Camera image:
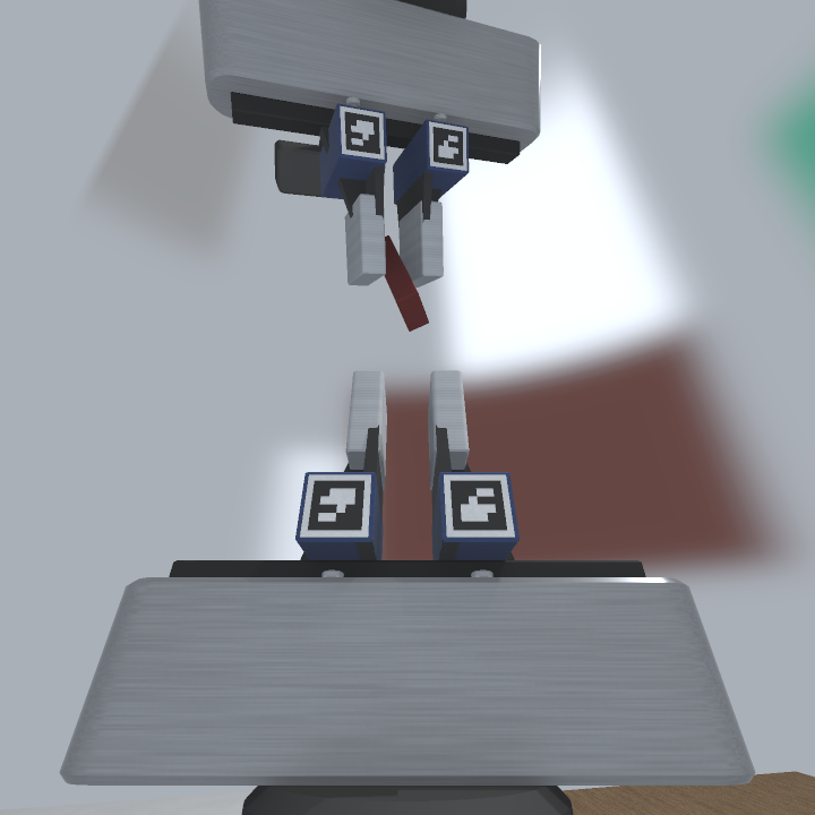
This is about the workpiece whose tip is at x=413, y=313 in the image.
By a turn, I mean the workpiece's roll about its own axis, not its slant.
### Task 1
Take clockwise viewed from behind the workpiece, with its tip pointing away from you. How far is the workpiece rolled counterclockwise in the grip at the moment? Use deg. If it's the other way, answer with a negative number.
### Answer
-30.8
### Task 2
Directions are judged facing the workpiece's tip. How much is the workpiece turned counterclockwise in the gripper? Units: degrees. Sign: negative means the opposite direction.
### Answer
30.8
